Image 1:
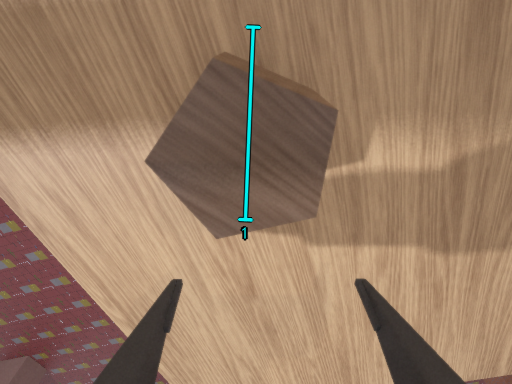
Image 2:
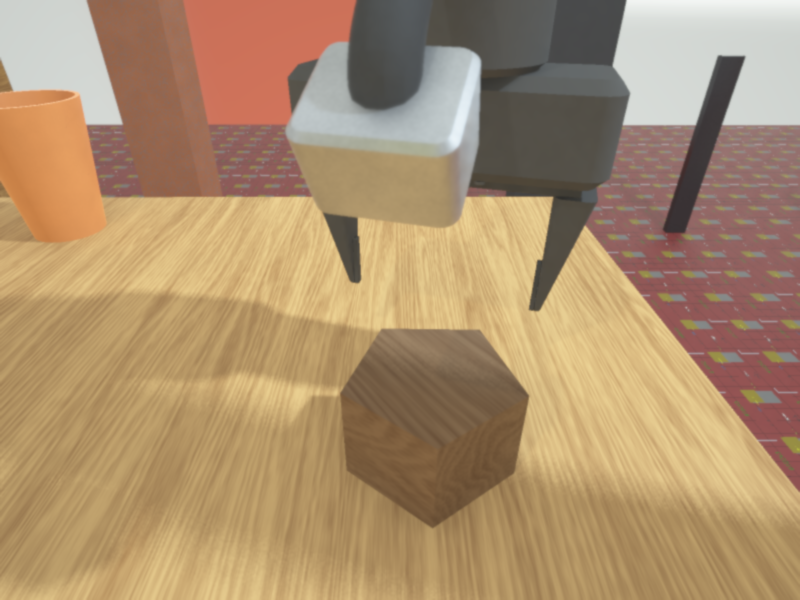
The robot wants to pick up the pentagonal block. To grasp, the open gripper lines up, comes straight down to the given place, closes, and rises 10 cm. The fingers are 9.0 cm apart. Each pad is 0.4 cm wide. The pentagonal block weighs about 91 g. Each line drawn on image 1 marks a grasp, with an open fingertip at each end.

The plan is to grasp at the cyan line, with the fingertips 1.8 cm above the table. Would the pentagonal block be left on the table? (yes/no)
no

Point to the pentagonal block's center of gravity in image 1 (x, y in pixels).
[246, 145]
